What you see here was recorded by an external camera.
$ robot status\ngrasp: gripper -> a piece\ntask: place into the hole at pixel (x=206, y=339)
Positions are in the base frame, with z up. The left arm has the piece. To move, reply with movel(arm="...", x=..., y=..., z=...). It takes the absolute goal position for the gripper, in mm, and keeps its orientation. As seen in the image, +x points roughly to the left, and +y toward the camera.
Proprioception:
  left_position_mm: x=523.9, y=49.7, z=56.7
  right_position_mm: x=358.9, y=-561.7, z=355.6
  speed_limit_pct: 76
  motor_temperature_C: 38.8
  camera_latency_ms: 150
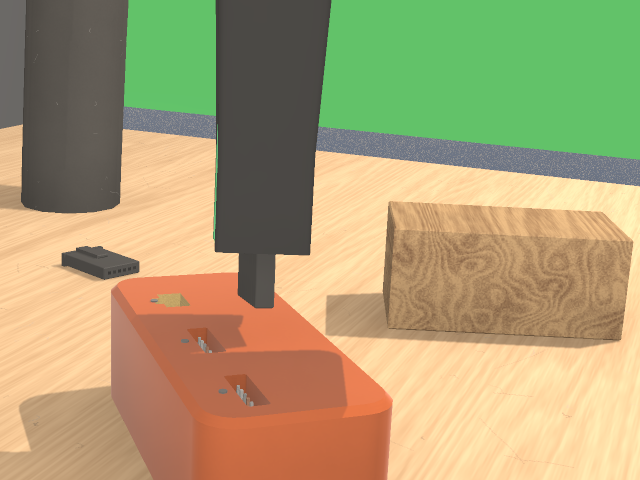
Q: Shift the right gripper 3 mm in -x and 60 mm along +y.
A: movel(arm="right", x=355.9, y=-501.7, z=355.6)

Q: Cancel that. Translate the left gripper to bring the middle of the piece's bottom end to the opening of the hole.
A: movel(arm="left", x=535.7, y=57.9, z=48.7)

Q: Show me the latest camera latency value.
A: 150 ms
